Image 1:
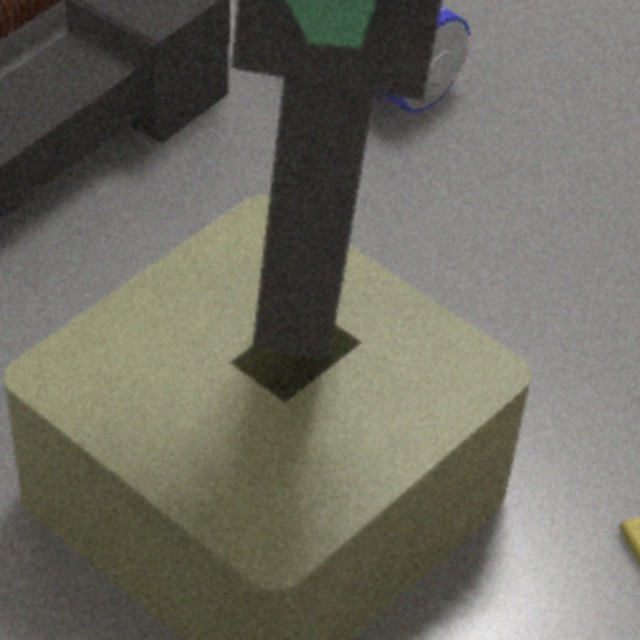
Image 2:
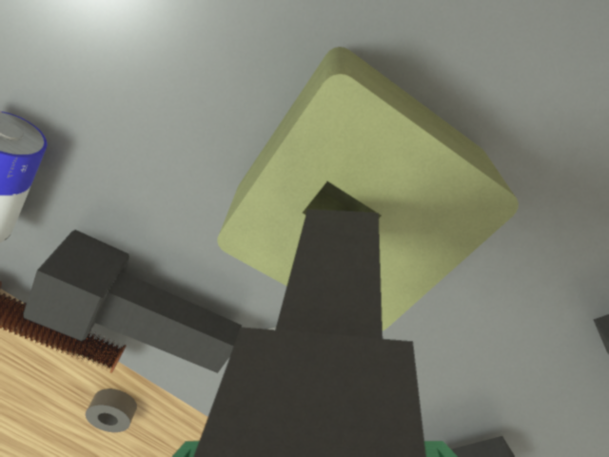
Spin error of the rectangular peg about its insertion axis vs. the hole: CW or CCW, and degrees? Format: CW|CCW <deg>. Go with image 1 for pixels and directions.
CCW 35
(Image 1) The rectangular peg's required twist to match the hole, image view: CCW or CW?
CW
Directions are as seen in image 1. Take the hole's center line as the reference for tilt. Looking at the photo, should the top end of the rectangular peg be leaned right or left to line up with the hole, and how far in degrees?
Left, 4°
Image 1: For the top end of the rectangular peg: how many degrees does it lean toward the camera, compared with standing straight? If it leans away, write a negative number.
-3°
